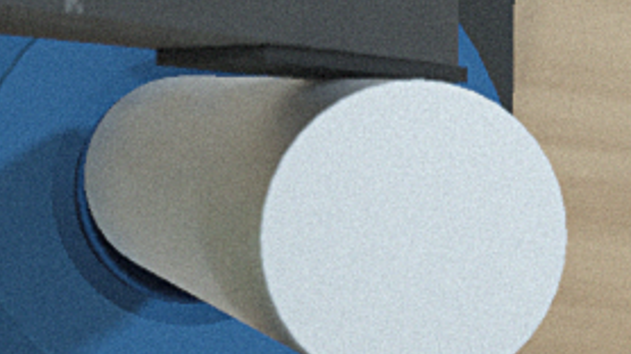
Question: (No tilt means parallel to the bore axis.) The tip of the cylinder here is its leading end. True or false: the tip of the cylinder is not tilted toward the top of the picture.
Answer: False

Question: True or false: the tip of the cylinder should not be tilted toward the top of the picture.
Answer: True

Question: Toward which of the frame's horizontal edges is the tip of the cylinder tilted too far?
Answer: Toward the top edge

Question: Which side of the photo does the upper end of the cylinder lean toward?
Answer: The right.

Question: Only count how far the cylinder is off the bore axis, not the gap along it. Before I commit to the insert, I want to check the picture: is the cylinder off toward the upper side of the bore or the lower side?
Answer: It's off toward the upper side in the picture.

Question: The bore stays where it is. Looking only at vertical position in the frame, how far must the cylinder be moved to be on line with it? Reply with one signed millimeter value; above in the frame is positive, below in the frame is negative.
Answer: -1 mm
